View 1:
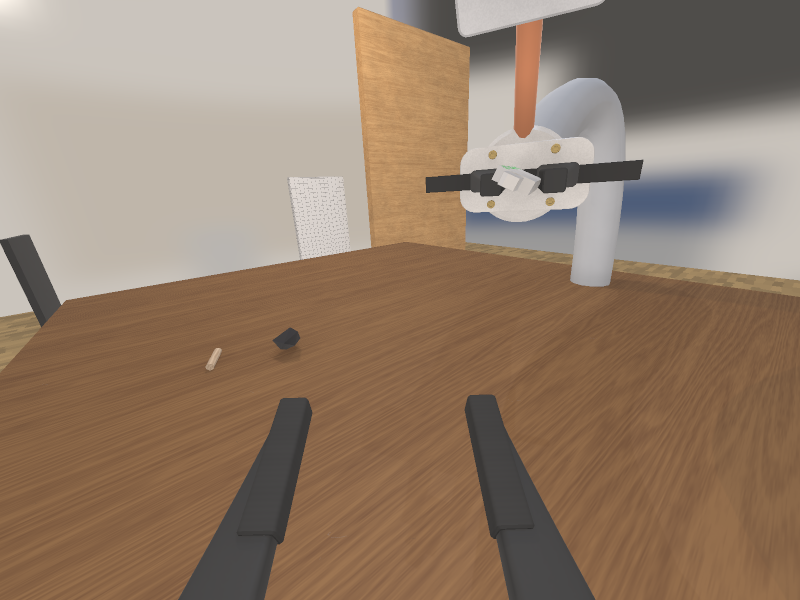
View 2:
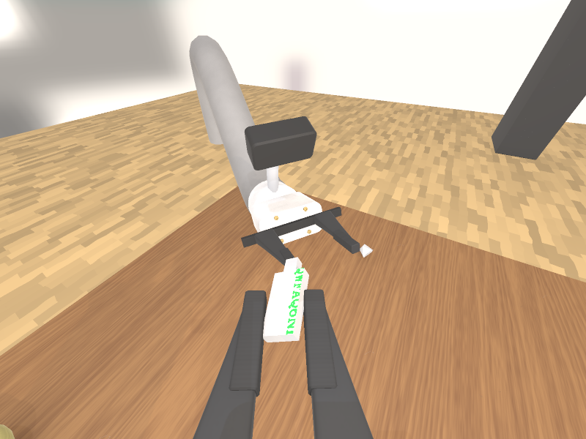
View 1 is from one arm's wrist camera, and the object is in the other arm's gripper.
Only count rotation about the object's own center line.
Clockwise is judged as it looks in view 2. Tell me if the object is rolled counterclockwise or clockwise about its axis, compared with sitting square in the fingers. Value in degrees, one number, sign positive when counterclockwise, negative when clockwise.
+27
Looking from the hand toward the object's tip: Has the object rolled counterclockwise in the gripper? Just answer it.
yes
